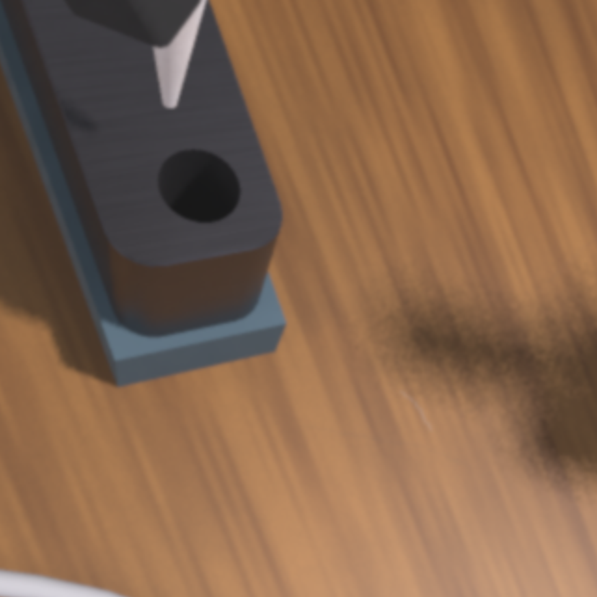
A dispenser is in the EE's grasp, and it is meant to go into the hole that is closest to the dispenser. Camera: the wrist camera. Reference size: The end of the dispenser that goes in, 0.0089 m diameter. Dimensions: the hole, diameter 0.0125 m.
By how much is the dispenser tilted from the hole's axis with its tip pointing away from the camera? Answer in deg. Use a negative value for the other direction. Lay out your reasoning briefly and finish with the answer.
Tip at (169, 102)
10 mm back along its center line: (171, 70)
If it were straight, that would be at (170, 70)
The difference has a component of 0.3 px away from the camera
At about 6.89 px/mm, that's 0.3 / 6.89 = 0.0 mm
Its top leans asin(0.0 / 10) = 0° that way
Answer: 0
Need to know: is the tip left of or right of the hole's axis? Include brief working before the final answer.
Tip at (169, 102), hole at (199, 186)
Gap along the axis ≈ 24.1 mm
Pushed straight in, it lands at (167, 166)
Its miss has a component of 34.1 px left
Scale that way ≈ 6.81 px/mm
Offset = 34.1 / 6.81 = 5.0 mm
Answer: Left
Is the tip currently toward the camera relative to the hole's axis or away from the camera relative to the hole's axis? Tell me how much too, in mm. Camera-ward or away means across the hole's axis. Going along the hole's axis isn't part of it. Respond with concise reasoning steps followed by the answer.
Tip at (169, 102), hole at (199, 186)
Gap along the axis ≈ 24.1 mm
Pushed straight in, it lands at (167, 166)
Its miss has a component of 13.3 px away from the camera
Scale that way ≈ 5.82 px/mm
Offset = 13.3 / 5.82 = 2.3 mm
Answer: 2.3 mm away
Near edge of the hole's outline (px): (197, 222)
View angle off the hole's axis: 21°
